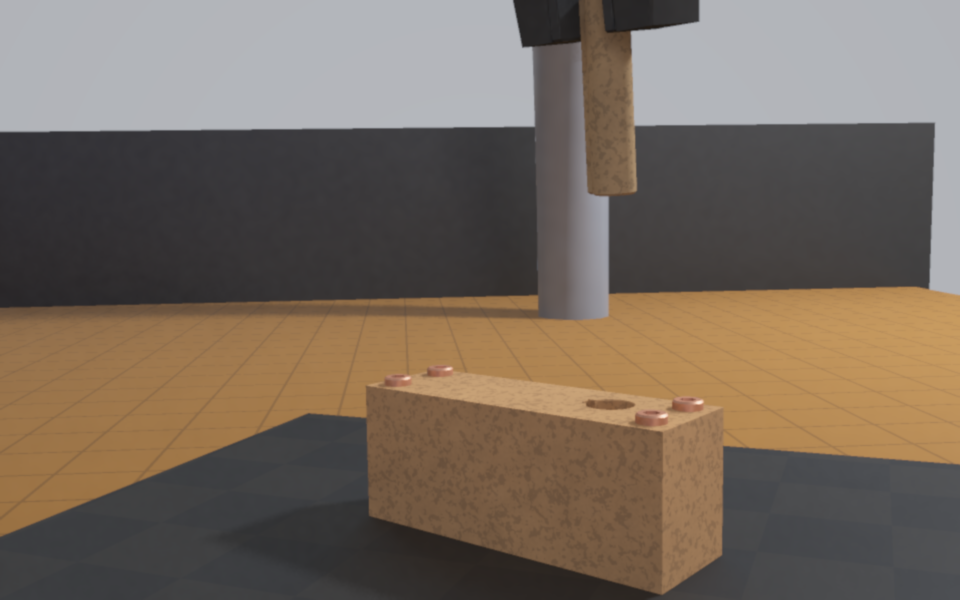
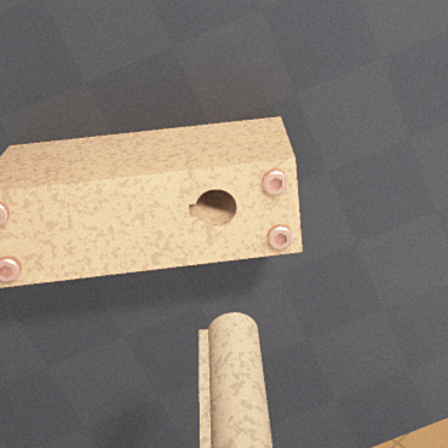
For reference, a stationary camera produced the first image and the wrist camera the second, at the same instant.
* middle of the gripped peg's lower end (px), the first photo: [614, 194]
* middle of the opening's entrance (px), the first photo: [609, 404]
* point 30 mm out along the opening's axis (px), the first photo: [609, 265]
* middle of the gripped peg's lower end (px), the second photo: [232, 330]
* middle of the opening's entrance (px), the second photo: [215, 208]
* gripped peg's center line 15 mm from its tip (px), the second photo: [237, 398]
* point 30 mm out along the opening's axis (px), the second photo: [217, 276]
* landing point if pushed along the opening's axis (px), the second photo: [225, 214]
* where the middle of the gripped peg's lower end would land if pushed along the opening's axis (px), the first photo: [614, 407]
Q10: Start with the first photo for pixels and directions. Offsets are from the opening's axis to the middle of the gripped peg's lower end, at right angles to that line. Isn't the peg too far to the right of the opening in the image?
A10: Yes
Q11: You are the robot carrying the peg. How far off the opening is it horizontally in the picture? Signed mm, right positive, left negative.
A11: +1.0 mm
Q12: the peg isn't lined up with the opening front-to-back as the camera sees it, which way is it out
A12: forward, toward the camera
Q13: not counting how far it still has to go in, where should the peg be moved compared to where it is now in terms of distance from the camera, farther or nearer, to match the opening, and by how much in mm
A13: farther, 2.9 mm
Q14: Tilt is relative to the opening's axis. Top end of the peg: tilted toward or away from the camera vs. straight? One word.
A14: toward
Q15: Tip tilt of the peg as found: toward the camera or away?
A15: As found, the tip is tilted 5° away from the camera.
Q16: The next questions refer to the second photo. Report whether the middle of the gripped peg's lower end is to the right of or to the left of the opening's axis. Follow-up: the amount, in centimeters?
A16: 0.25 cm right
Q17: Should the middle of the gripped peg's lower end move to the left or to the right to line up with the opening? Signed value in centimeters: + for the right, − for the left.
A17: -0.25
